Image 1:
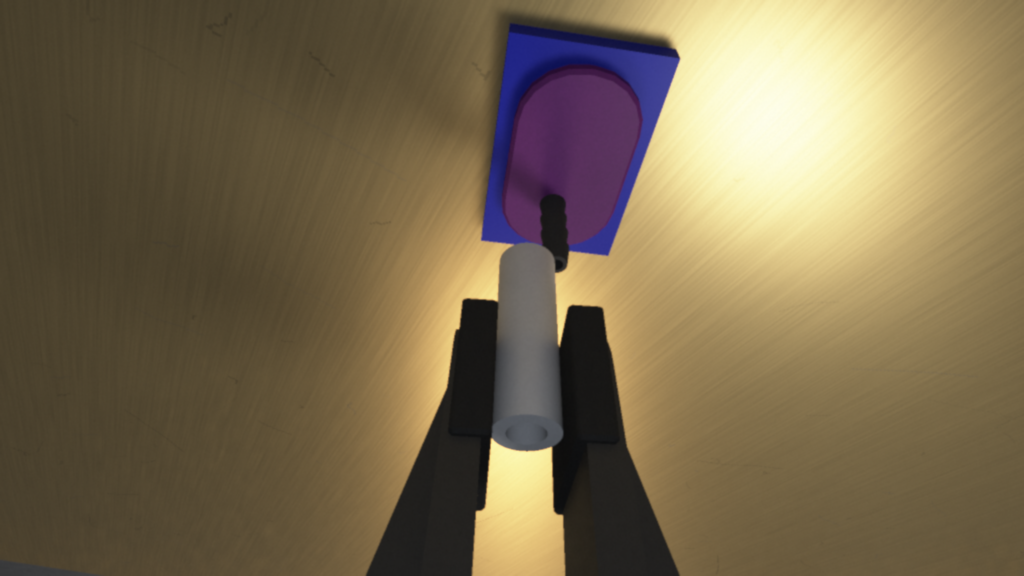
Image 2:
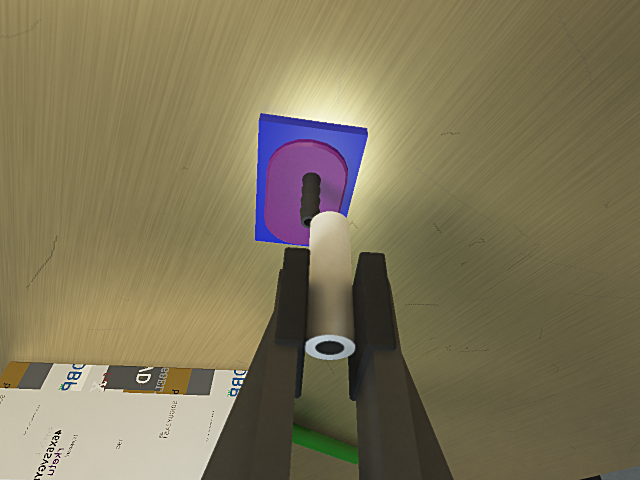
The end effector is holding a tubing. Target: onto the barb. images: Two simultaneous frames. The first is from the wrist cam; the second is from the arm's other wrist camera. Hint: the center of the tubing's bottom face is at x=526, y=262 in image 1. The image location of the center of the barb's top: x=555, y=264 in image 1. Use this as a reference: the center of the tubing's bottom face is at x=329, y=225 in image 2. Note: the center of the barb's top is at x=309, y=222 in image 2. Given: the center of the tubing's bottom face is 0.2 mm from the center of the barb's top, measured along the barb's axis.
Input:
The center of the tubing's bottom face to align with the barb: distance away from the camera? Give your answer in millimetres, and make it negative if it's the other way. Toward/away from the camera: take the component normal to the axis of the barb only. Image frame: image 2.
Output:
-0.6

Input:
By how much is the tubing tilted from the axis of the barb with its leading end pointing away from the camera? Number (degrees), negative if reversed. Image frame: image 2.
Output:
-1

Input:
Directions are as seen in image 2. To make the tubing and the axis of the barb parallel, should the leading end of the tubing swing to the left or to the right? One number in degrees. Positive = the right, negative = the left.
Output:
0
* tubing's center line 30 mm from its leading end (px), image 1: x=526, y=397
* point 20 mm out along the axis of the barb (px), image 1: x=560, y=348
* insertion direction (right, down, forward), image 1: [0.02, -0.72, 0.69]
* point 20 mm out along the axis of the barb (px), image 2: x=306, y=281
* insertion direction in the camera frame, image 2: [0.02, -0.72, 0.69]
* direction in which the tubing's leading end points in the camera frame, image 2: [0.02, -0.73, 0.69]
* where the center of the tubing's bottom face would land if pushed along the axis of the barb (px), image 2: x=329, y=224
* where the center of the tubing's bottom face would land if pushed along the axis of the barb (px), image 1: x=526, y=261
